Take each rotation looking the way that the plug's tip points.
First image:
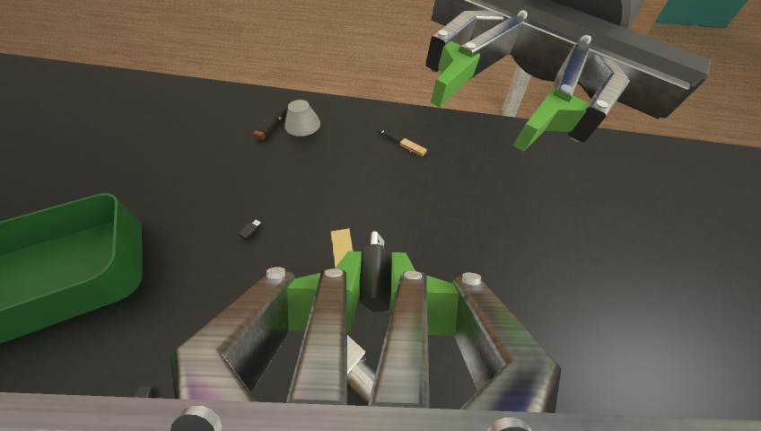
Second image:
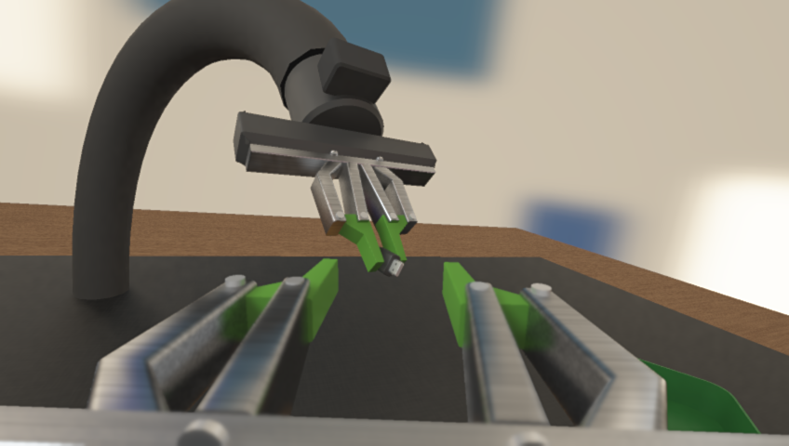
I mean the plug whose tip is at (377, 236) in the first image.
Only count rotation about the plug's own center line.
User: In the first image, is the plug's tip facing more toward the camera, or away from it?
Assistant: Away

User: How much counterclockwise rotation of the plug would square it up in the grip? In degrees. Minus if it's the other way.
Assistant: -24

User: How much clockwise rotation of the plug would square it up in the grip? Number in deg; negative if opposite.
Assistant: 24
